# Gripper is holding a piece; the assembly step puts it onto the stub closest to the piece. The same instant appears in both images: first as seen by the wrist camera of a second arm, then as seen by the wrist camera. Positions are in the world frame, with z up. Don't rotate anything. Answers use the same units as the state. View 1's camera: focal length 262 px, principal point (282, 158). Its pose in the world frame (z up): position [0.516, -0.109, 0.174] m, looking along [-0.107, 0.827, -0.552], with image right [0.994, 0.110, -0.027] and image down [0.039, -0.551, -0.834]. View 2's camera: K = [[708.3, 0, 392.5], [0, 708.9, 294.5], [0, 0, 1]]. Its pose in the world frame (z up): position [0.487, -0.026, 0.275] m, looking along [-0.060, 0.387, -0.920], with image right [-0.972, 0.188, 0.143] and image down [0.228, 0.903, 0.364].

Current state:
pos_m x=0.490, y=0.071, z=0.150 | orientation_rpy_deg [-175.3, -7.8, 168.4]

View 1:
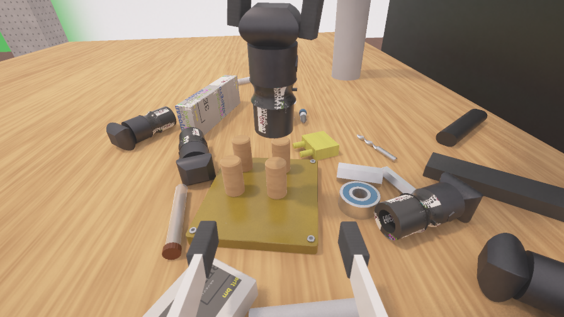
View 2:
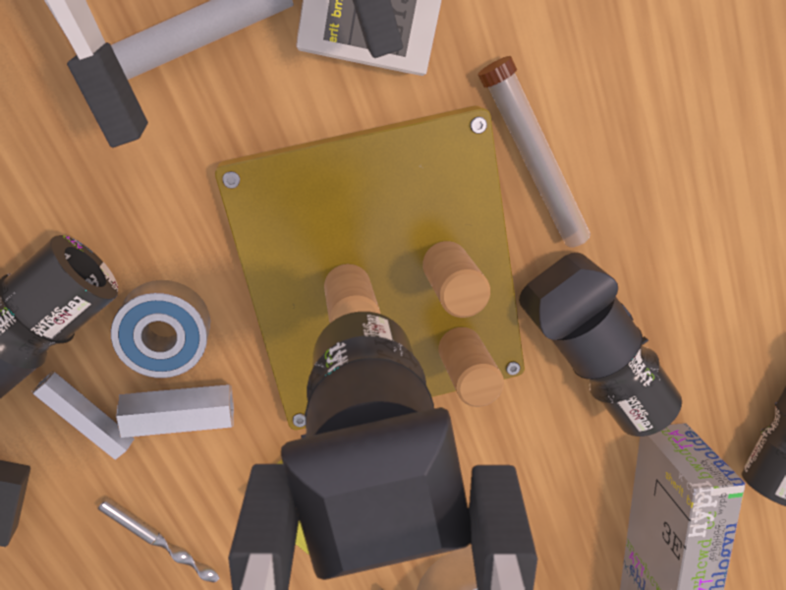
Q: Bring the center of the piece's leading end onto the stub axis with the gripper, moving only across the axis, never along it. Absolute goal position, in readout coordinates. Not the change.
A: x=0.489, y=0.074, z=0.150
